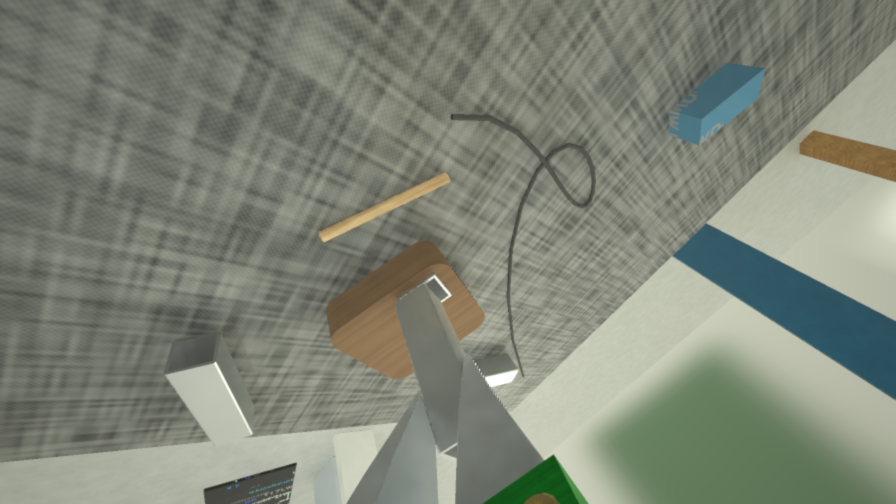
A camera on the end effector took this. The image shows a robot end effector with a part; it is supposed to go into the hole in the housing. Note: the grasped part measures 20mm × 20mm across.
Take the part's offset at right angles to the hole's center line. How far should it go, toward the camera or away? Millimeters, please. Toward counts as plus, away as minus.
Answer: -3 mm

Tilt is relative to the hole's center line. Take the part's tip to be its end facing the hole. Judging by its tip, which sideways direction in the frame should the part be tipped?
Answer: Left

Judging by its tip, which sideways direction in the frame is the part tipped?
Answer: Right

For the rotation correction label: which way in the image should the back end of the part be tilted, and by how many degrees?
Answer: Right, 3°

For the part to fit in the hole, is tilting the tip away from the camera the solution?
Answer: No

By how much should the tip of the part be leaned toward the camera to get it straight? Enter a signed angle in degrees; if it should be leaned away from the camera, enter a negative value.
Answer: 3°

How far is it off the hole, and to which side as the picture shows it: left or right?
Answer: 6 mm to the left
